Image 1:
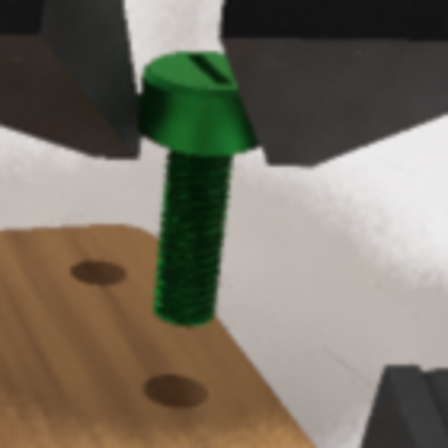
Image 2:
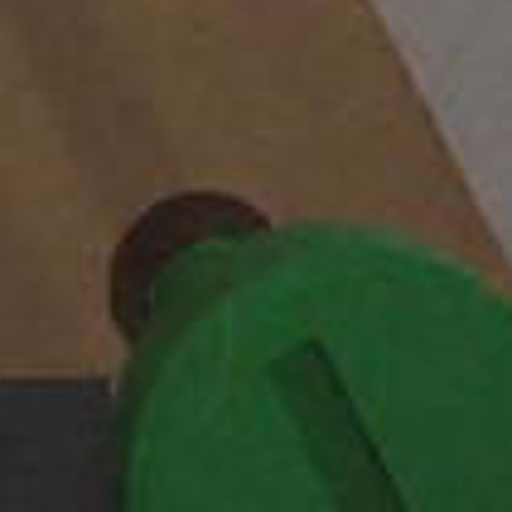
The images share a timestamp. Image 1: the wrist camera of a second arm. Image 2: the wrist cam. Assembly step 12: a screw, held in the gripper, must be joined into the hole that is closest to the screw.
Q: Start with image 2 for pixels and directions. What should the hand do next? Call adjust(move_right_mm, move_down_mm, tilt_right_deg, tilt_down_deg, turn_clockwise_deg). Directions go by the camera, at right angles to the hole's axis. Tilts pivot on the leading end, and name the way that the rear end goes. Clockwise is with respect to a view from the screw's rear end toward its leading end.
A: adjust(0.0, -0.1, 0, 0, 0)
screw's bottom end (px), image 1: [183, 313]
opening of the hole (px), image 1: [175, 391]
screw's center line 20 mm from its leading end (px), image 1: [199, 164]
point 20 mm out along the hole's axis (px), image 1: [190, 249]
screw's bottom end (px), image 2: [234, 331]
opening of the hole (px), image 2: [200, 287]
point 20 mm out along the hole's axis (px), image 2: [263, 366]
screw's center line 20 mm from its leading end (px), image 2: [308, 424]
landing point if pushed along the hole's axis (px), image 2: [200, 289]
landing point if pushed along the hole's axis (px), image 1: [175, 391]
